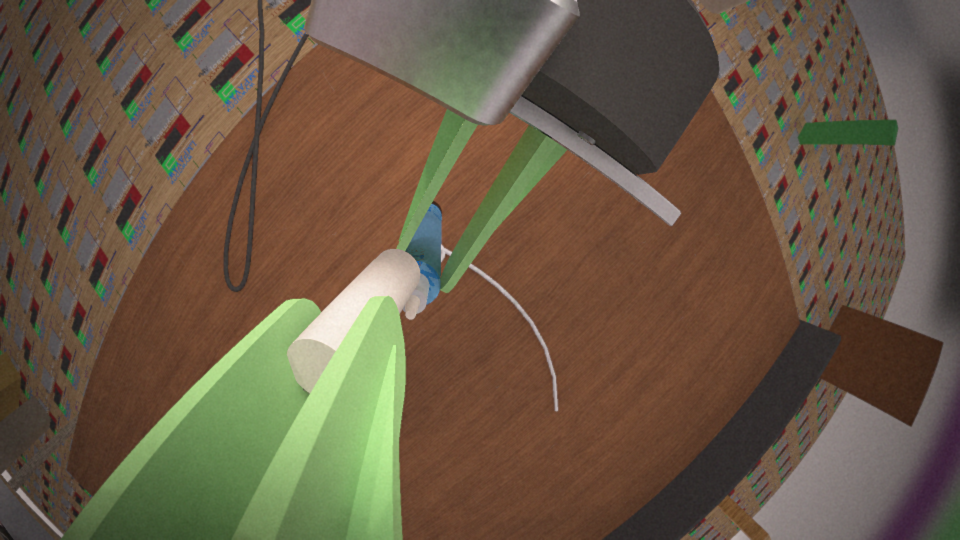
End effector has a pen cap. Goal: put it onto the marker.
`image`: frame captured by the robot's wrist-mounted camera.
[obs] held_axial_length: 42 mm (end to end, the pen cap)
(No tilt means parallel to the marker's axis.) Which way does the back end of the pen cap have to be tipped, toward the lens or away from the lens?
Toward the lens

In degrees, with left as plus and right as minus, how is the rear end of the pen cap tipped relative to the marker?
+11°

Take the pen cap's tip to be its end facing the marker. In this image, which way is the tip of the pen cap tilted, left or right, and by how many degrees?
Right, 11 degrees

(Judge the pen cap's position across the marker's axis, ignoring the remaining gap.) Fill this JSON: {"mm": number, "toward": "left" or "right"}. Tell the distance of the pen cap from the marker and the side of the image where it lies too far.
{"mm": 5.9, "toward": "left"}

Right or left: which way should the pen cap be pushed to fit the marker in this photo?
It should be pushed to the right.

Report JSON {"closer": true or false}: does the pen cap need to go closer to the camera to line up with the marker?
{"closer": false}

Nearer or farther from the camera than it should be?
nearer
